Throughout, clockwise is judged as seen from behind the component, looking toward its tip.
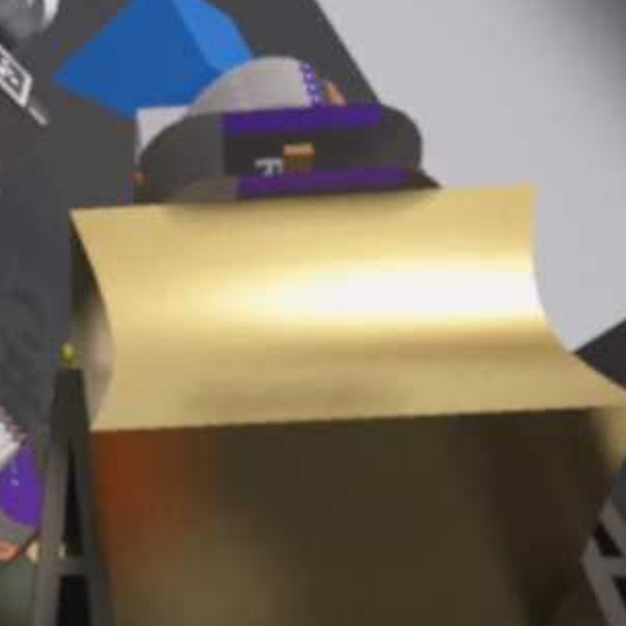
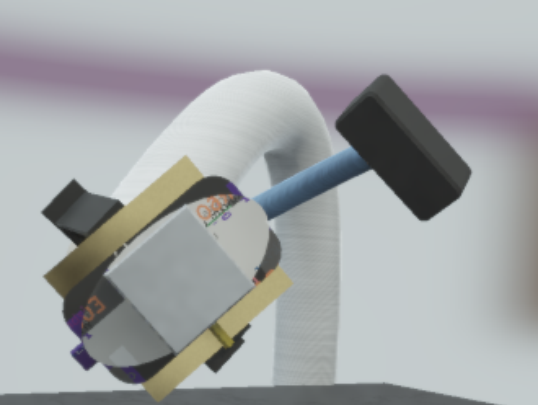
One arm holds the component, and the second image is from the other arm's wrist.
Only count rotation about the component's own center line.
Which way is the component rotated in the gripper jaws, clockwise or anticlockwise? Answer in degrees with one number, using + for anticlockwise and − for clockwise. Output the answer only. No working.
6
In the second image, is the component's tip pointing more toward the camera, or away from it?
toward
